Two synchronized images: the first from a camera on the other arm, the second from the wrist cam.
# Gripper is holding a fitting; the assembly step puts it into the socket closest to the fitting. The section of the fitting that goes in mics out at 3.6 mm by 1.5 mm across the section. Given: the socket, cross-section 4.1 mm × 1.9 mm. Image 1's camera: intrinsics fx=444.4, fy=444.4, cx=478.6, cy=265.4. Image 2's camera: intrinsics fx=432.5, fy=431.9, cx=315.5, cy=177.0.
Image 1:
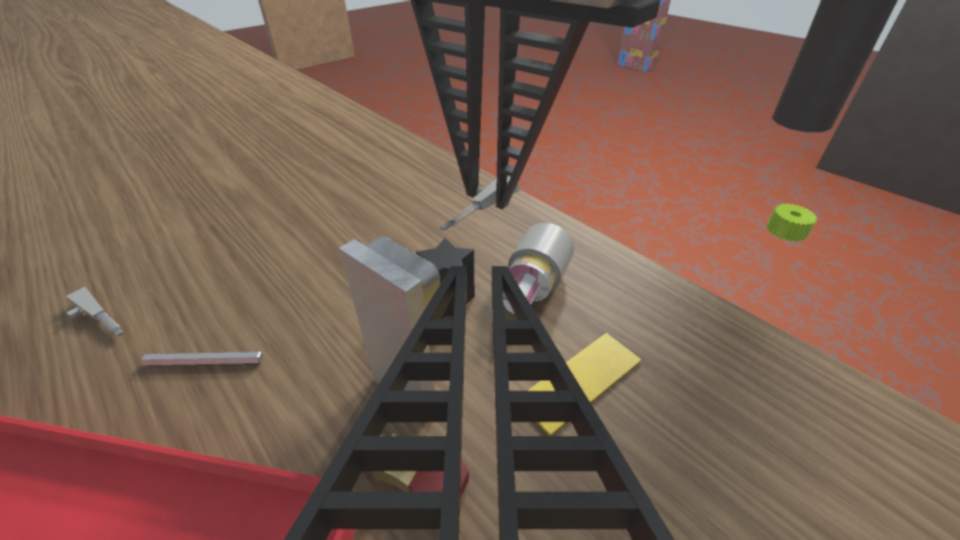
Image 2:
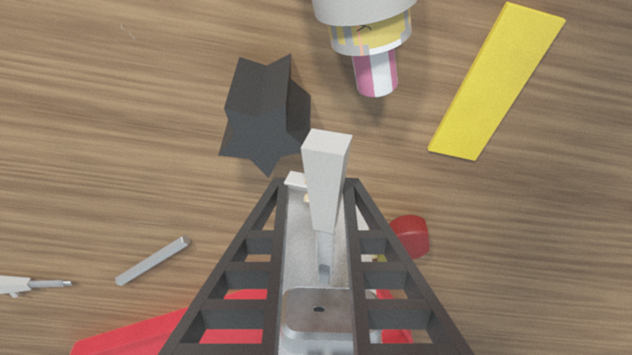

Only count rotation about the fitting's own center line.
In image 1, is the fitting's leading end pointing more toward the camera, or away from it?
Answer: toward
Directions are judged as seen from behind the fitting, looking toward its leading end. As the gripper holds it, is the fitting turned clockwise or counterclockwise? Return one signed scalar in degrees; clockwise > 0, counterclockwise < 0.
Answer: +16.7
